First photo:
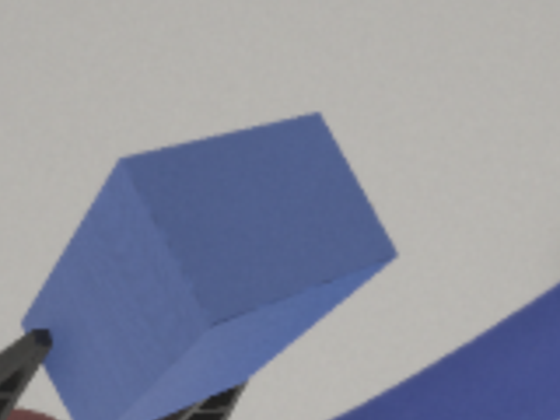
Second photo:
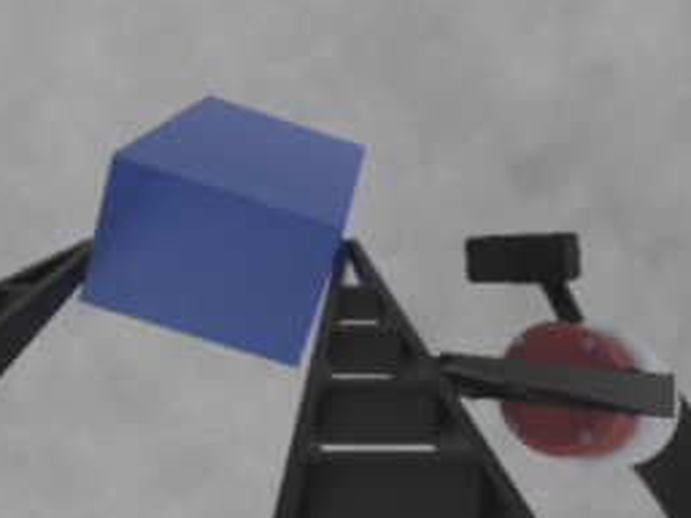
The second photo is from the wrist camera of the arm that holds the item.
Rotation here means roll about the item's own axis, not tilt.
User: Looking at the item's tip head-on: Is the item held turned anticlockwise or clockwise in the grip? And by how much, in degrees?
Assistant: anticlockwise, 19°
